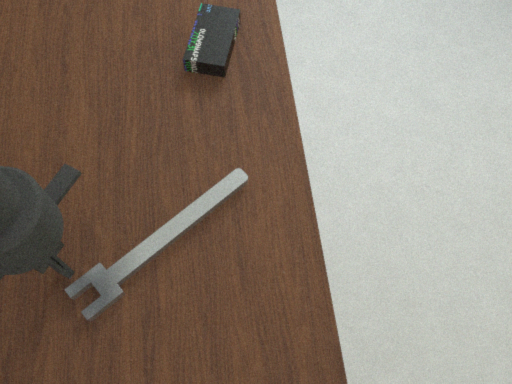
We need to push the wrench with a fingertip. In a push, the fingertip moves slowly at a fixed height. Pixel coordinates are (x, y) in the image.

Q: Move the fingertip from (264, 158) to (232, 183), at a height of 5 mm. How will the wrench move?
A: It slides along with almost no turn.
